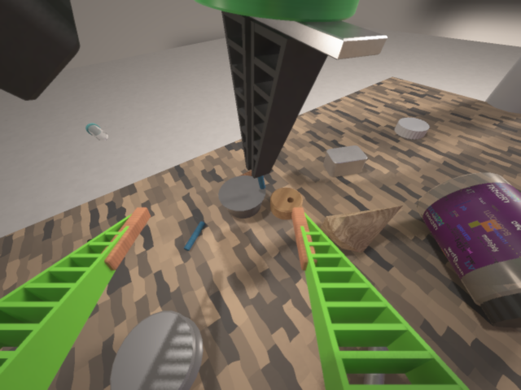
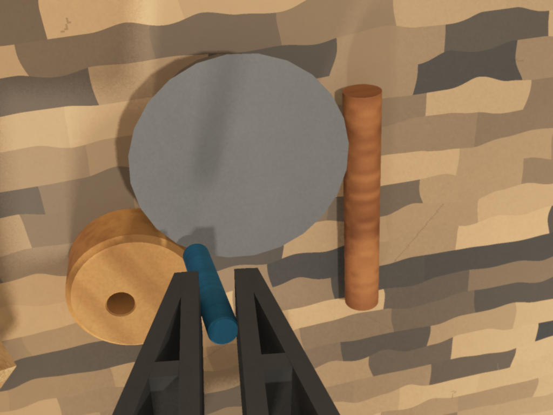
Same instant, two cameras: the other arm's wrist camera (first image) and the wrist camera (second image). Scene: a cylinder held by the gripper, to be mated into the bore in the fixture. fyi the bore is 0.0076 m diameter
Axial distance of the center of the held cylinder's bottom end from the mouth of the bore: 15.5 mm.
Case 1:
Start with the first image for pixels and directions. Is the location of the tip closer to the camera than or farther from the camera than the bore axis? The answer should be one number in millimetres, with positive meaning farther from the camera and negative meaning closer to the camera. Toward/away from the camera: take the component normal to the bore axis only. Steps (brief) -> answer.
The first image: tip at (262, 187), bore at (290, 199)
The second image: tip at (195, 254), bore at (120, 304)
Let g be the gap along the axis, d the offset away from the first image's camera, and s the offset to the right in the first image
s ≈ -30.6 mm
In the first image it looks 10.7 mm out along the axis: 0.64 g + 0.76 d + 0.08 s = 10.7
In the second image it looks 17.9 mm across the axis (right is positive): 0.89 d - 0.46 s = 17.9
Solving: g = 15.4 mm, d = 4.3 mm
Answer: 4.3
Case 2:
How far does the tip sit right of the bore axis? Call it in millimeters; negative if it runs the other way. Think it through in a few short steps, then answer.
Tip at (262, 187), bore at (290, 199)
Gap along the axis ≈ 15.5 mm
Pushed straight in, it lands at (263, 196)
Its miss has a component of 26.9 px left
Scale that way ≈ 0.88 px/mm
Offset = 26.9 / 0.88 = 30.6 mm
Answer: -30.6
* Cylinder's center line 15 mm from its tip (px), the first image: (260, 177)
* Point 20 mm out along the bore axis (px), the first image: (291, 187)
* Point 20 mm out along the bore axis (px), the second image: (121, 351)
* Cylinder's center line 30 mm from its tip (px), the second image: (219, 320)
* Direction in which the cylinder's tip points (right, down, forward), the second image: [-0.27, -0.38, 0.88]
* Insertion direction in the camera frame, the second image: [-0.21, -0.47, 0.86]
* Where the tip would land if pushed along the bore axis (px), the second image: (189, 223)
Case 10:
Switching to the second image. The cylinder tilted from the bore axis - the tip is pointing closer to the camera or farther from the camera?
Farther
